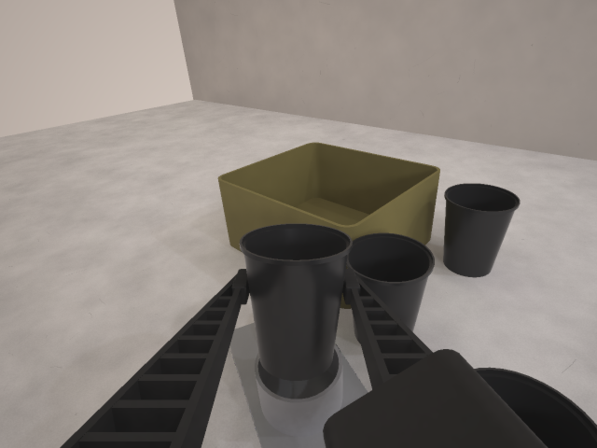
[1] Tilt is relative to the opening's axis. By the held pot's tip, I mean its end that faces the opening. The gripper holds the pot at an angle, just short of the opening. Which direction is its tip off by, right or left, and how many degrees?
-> Left, 4 degrees
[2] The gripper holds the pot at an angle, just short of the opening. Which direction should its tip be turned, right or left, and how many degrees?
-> Right, 4 degrees
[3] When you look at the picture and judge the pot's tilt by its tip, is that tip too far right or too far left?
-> The tip is too far left.
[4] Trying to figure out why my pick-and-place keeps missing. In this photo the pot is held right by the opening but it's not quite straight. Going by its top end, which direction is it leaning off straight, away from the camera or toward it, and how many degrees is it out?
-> Away from the camera, 12°
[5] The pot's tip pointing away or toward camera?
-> toward
